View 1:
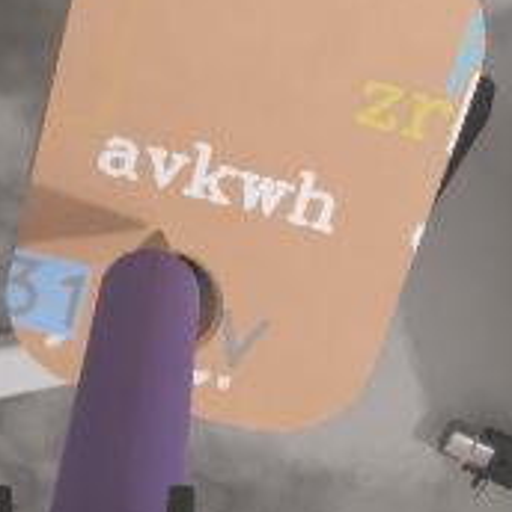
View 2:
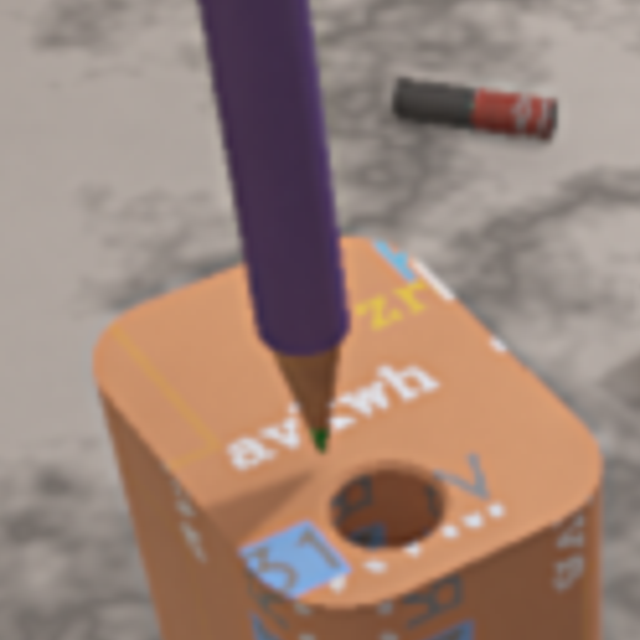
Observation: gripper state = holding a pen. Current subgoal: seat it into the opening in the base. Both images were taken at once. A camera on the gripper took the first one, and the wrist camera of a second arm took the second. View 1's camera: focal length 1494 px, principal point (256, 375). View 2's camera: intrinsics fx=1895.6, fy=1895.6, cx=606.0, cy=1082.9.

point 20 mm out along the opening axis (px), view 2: (368, 356)

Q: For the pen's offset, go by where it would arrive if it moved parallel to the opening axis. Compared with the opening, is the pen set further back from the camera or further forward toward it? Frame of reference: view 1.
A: Further forward

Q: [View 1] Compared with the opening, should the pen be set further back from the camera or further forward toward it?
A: Further back
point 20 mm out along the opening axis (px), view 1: (148, 386)
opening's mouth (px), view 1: (159, 305)
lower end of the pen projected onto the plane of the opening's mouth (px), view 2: (324, 465)
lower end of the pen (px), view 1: (158, 234)

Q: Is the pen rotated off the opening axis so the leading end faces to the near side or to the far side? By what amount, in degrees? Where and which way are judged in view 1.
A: 1° to the far side
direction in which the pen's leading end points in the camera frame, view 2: [0.00, 0.54, 0.84]

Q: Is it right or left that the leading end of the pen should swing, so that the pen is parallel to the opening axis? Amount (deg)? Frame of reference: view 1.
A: 0°

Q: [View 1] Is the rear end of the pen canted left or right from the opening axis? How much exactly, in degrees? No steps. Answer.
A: 0°
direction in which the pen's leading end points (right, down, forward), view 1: [0.00, -0.47, 0.88]
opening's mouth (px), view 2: (385, 504)
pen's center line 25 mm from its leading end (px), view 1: (144, 330)
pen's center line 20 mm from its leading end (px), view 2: (299, 299)
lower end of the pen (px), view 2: (322, 451)
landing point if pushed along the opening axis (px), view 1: (159, 227)

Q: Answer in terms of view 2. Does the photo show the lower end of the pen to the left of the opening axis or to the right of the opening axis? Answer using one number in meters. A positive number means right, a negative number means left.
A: -0.0064

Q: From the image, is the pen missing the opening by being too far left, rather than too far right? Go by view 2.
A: Yes
